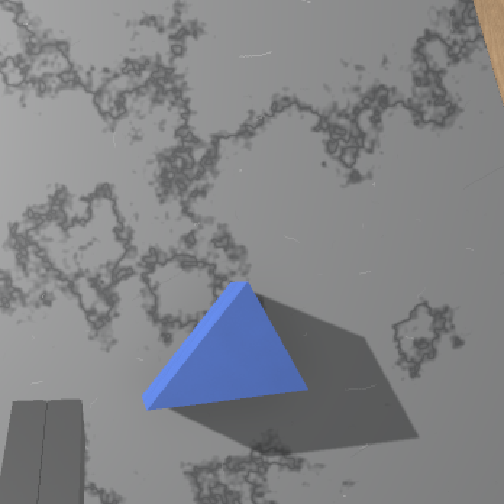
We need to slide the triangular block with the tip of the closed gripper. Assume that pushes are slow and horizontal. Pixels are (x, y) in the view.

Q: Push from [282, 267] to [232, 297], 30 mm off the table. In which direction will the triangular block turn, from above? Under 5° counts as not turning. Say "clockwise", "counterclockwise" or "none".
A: counterclockwise
